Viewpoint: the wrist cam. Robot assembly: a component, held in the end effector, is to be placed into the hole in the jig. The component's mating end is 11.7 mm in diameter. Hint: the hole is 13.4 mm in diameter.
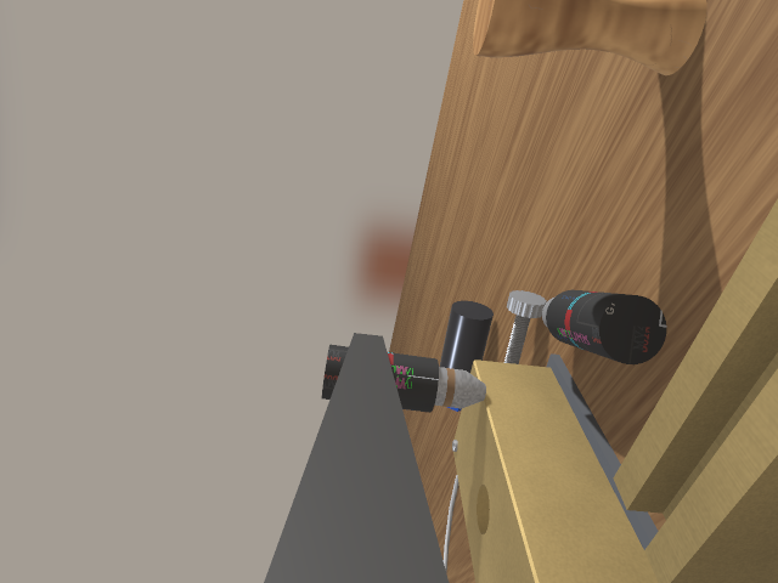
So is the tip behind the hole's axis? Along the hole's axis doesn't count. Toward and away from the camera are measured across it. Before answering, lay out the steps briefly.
Tip at (483, 392), hole at (482, 509)
Gap along the axis ≈ 0.2 mm
Pushed straight in, it lands at (484, 392)
Its miss has a component of 2.3 px away from the viewer
Scale that way ≈ 0.93 px/mm
Offset = 2.3 / 0.93 = 2.5 mm
Final answer: Yes
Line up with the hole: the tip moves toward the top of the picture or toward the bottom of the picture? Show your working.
Tip at (483, 392), hole at (482, 509)
Gap along the axis ≈ 0.2 mm
Pushed straight in, it lands at (484, 392)
Its miss has a component of 116.5 px toward the top of the picture
Scale that way ≈ 3.49 px/mm
Offset = 116.5 / 3.49 = 33.4 mm
Final answer: Down
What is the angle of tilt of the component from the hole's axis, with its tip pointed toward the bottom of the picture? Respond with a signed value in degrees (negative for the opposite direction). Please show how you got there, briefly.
Tip at (483, 392)
30 mm back along its center line: (388, 379)
If it were straight, that would be at (388, 382)
The difference has a component of 3.0 px toward the top of the picture
At about 3.29 px/mm, that's 3.0 / 3.29 = 0.9 mm
Its back end leans asin(0.9 / 30) = 2° that way, so its tip points toward the bottom of the picture
Final answer: 2
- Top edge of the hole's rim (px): (483, 484)
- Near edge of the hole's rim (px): (489, 512)
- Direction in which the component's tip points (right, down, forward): [0.99, 0.14, 0.06]
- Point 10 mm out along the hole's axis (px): (448, 506)
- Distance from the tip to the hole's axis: 33.5 mm
